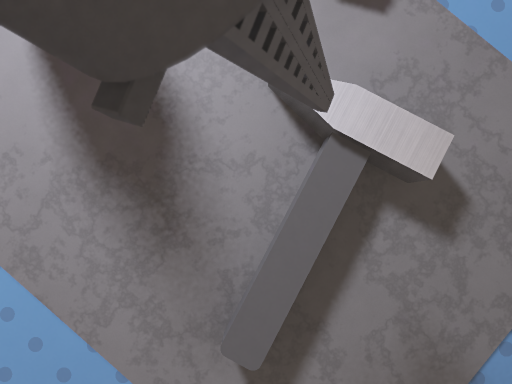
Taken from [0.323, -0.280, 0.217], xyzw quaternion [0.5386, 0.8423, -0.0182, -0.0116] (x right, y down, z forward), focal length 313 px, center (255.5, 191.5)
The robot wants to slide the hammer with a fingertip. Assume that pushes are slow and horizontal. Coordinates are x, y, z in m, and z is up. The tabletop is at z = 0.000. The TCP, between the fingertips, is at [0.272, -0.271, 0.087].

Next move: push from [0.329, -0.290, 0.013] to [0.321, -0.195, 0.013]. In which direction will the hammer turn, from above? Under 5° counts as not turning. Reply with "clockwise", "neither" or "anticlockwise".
anticlockwise
